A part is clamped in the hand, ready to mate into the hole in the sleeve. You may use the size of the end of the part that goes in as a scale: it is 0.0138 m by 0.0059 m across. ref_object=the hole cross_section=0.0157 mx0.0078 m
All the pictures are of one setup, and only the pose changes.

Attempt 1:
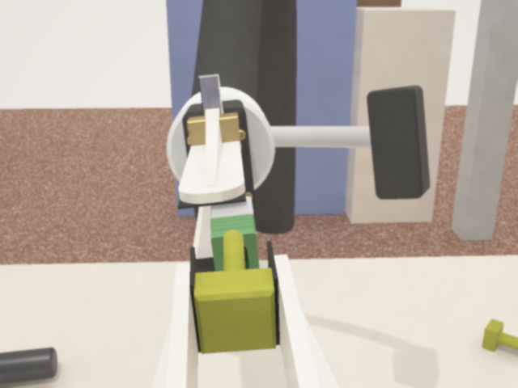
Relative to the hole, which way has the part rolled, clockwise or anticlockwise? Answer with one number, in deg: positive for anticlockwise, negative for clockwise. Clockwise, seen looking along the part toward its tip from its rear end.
-2
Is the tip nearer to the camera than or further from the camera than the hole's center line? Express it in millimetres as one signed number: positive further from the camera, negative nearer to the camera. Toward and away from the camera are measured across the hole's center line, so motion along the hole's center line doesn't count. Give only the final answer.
-9.8
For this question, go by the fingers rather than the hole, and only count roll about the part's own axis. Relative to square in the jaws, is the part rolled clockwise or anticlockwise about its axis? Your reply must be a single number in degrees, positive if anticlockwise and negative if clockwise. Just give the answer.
0
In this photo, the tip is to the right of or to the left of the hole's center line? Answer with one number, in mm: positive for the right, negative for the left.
-0.5
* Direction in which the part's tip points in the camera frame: [-0.06, -0.49, 0.87]
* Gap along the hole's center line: 4.8 mm

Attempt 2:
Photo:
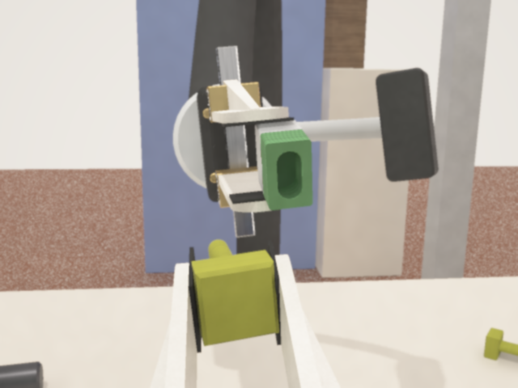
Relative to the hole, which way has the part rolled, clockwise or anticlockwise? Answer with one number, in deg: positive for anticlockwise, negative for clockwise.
0
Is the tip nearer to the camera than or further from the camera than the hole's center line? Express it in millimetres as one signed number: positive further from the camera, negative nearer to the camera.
15.6
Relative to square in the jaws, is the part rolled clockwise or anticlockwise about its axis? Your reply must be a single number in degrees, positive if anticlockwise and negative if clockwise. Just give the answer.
1
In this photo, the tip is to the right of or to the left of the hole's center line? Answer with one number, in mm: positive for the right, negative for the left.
-28.5
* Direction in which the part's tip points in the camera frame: [-0.21, -0.21, 0.95]
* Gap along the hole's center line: 9.1 mm

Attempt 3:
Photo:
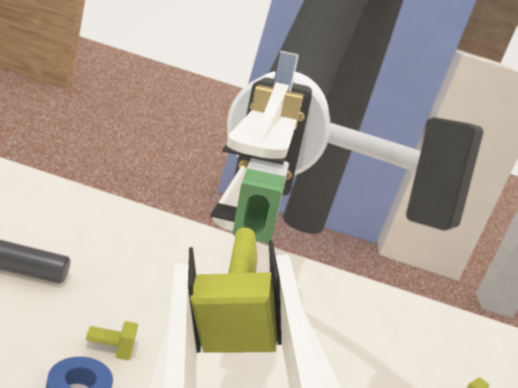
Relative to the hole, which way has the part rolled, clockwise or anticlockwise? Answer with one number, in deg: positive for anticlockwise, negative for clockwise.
15
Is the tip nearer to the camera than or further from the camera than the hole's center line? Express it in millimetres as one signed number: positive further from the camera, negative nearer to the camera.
-5.5
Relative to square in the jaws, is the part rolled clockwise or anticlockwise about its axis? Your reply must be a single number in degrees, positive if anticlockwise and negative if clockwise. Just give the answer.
4
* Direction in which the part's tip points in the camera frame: [0.08, -0.54, 0.84]
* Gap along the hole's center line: 26.4 mm

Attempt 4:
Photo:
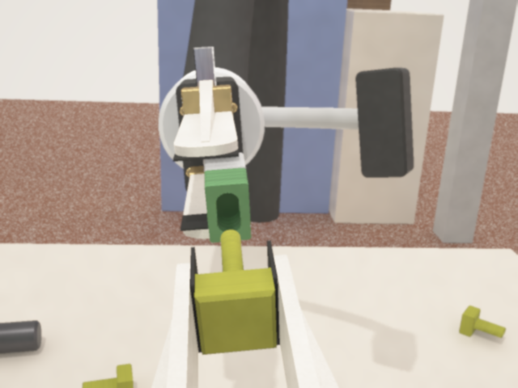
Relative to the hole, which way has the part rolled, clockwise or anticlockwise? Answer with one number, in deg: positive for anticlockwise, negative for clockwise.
0
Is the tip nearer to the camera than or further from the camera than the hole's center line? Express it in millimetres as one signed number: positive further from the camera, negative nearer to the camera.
0.0
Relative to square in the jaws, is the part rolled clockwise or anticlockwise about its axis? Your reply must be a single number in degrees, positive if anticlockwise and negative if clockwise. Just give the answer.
0
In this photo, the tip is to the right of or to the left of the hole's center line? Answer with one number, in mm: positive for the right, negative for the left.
0.0
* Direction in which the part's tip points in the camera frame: [-0.09, -0.49, 0.87]
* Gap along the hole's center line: 19.3 mm

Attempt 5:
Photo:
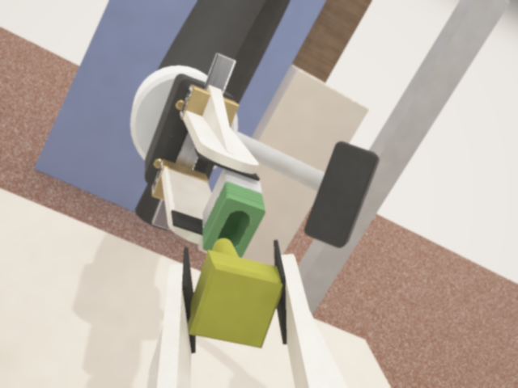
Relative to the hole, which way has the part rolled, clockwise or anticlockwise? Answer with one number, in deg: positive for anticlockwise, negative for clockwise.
3
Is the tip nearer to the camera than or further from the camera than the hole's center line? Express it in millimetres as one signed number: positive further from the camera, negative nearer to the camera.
-2.5
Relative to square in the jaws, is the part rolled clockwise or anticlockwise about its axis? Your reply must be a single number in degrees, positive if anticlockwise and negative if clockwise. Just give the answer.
-22
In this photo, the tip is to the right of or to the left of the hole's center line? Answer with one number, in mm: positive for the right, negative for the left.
-5.4
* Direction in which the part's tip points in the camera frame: [-0.22, -0.25, 0.94]
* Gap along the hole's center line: 18.6 mm

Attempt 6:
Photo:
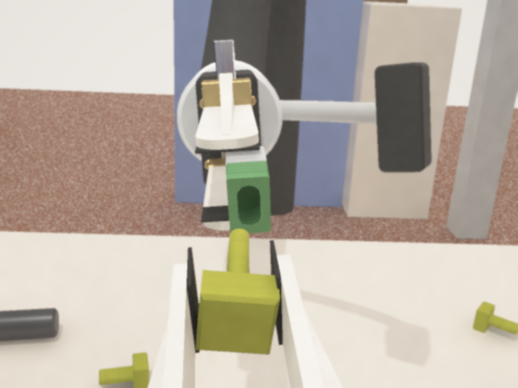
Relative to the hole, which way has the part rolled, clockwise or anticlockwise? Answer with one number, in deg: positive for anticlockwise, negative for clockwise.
-9
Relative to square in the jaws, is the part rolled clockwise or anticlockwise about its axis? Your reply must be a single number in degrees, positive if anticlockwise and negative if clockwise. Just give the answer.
-9
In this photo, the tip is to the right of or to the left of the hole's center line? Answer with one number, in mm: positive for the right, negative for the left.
-4.4
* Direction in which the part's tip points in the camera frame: [-0.02, -0.53, 0.85]
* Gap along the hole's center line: 22.2 mm
